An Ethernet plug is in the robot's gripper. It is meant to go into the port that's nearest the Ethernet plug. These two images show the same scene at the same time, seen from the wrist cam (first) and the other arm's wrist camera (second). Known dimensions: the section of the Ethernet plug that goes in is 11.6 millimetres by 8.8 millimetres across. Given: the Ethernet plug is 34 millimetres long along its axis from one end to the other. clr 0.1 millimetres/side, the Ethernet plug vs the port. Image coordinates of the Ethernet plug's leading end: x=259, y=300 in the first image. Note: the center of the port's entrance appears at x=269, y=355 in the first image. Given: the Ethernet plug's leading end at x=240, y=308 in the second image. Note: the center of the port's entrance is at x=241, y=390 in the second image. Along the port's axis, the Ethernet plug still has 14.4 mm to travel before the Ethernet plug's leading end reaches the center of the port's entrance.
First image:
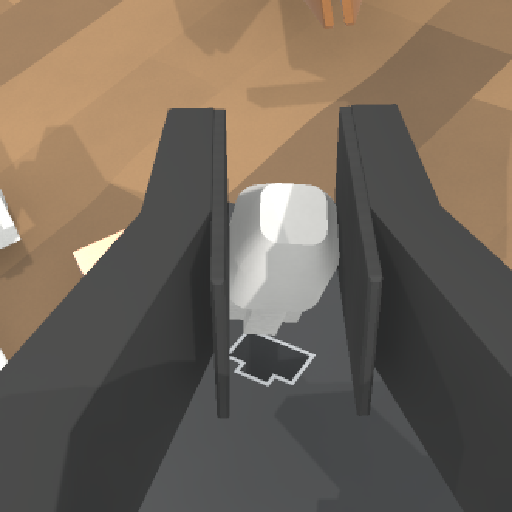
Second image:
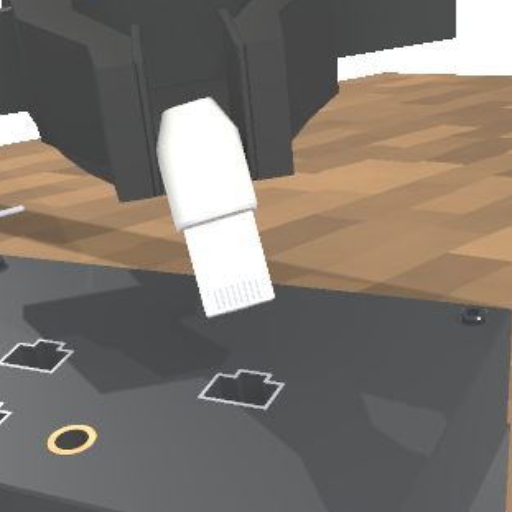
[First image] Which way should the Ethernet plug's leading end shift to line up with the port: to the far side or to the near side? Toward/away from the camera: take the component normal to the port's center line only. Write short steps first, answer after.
The first image: tip at x=259, y=300, port at x=269, y=355
The second image: tip at x=240, y=308, port at x=241, y=390
Let g be the gap along the axis, d the offset away from the first image's camera, and s the offset to the right in the first image
s ≈ -1.7 mm
In the first image it looks 8.4 mm out along the axis: 0.73 g + 0.69 d = 8.4
In the second image it looks 13.8 mm out along the axis: 0.84 g - 0.55 d = 13.8
Solving: g = 14.4 mm, d = -3.1 mm
So: far side
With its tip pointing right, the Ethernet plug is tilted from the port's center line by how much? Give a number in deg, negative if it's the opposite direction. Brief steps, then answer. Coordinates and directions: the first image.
Tip at x=259, y=300
30 mm back along its center line: x=288, y=226
If it were straight, that would be at x=260, y=135
The difference has a component of 28.8 px right
At about 7.43 px/mm, that's 28.8 / 7.43 = 3.9 mm
Its back end leans asin(3.9 / 30) = 7° that way, so its tip points left
So: -7
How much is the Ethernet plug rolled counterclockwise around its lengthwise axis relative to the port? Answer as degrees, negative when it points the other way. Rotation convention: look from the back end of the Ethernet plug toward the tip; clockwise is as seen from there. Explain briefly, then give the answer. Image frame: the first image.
Across its tip, its midline runs from x=222, y=298 to x=296, y=302
Matched to the port, that would run from x=228, y=280 to x=291, y=321
So it's rolled about 31° counterclockwise
So: 31
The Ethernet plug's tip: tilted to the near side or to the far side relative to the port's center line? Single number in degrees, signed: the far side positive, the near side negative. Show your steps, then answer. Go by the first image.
If it were straight, the Ethernet plug would be seen about 50° from end-on
It's seen about 20° from end-on
Its back end leans 50 - 20 = 30° to the near side, so its tip points to the far side
So: 30
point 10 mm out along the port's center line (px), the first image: x=270, y=309
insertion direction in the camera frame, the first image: [0.01, 0.85, 0.53]
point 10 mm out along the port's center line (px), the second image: x=234, y=341
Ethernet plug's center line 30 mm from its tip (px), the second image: x=194, y=132
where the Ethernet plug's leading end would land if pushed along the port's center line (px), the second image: x=249, y=380
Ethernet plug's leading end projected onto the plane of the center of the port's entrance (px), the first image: x=259, y=368
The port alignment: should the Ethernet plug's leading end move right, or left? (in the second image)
left
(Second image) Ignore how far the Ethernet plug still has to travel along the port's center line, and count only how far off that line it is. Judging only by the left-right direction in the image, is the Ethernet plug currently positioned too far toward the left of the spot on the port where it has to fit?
No
